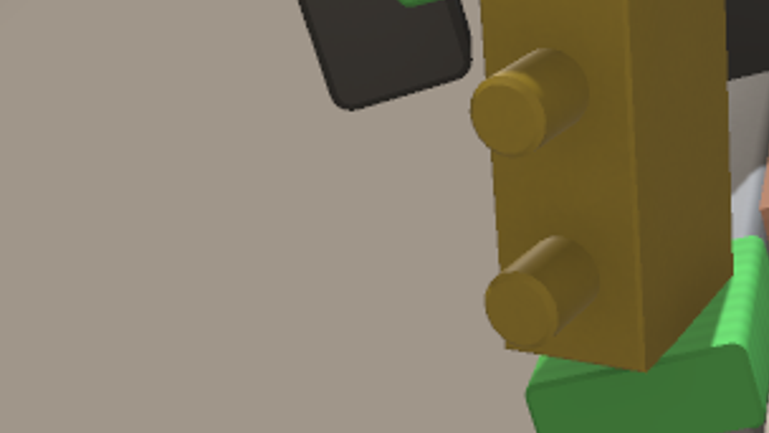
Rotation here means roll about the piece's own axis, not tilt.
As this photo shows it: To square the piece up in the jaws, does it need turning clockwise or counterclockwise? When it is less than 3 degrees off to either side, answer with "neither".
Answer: counterclockwise
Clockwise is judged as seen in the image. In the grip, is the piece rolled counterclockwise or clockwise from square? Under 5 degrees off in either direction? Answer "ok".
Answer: clockwise
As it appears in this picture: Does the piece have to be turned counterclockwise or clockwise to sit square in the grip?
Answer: counterclockwise
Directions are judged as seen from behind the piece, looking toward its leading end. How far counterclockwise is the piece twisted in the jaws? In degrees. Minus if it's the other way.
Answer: 13
